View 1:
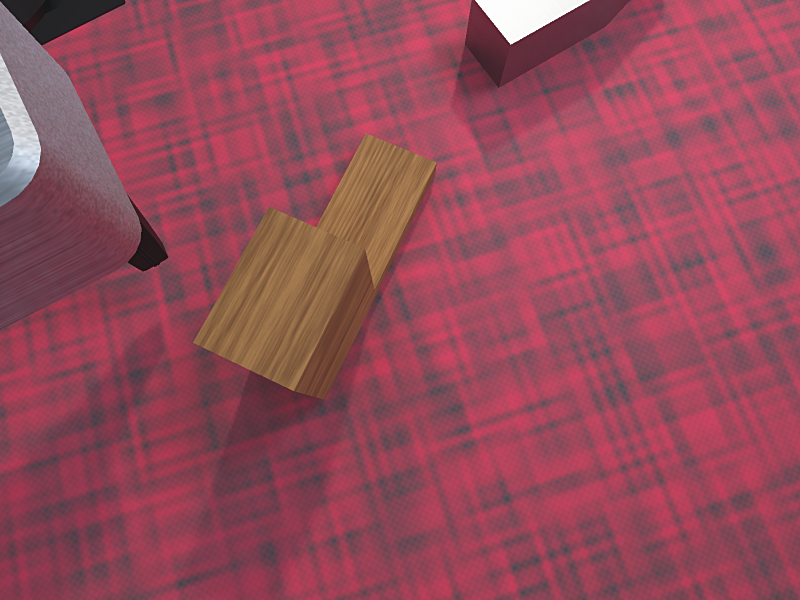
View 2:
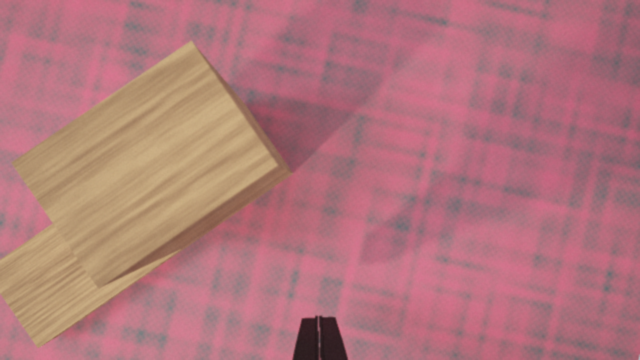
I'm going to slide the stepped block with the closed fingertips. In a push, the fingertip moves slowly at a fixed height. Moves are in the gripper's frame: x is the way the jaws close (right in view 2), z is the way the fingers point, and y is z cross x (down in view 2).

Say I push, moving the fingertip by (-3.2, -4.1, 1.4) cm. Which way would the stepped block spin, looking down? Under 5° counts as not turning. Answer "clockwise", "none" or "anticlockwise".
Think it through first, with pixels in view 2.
The push goes from (318, 325) to (214, 191).
In view 2, it goes mostly up.
The center of mass is at (171, 187).
The push's line passes right of the center of mass.
Pushing up, right of the center of mass, turns it counterclockwise.
Answer: anticlockwise

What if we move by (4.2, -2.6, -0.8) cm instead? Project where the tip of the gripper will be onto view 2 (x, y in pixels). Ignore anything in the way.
(468, 261)

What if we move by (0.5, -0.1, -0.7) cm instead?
(335, 338)
